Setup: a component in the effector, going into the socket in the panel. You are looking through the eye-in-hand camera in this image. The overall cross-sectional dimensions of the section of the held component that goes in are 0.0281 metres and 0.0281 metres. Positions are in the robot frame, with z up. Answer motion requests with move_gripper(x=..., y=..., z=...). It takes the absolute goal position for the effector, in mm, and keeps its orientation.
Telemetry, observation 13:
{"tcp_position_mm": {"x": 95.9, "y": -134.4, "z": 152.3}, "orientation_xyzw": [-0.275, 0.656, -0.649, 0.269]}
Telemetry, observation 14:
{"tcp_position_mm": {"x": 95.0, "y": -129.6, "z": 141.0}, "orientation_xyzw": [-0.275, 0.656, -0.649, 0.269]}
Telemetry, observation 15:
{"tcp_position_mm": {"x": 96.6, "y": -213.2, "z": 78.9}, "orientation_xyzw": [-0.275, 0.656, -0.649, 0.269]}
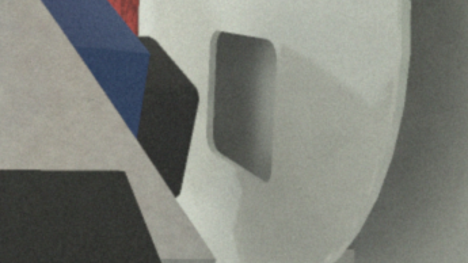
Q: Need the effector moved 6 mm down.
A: move_gripper(x=96.6, y=-213.2, z=72.9)
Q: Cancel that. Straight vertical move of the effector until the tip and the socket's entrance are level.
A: move_gripper(x=96.6, y=-213.2, z=59.2)
